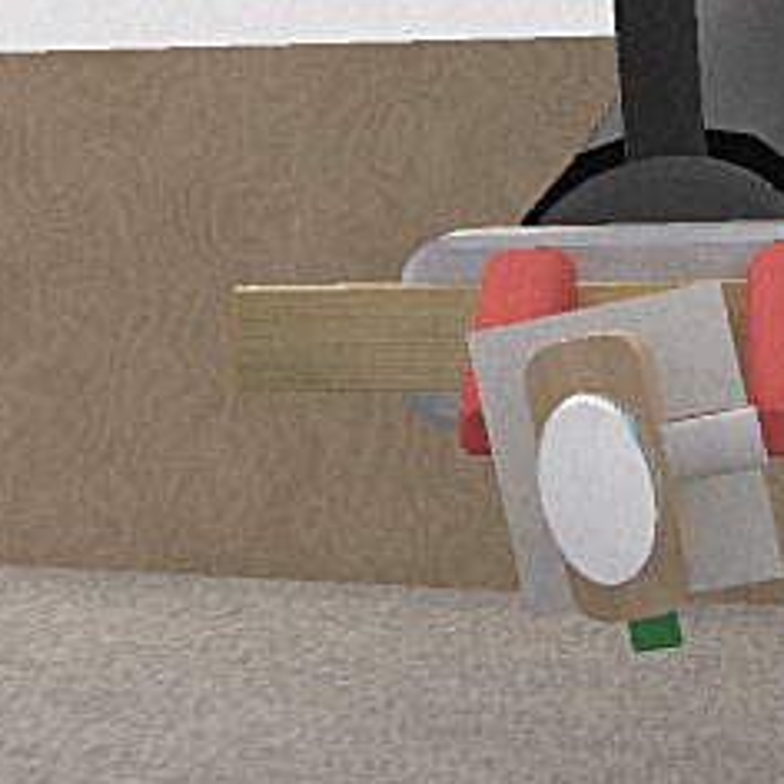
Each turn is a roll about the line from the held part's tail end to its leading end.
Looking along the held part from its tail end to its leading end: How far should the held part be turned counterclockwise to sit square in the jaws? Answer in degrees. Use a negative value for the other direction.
12
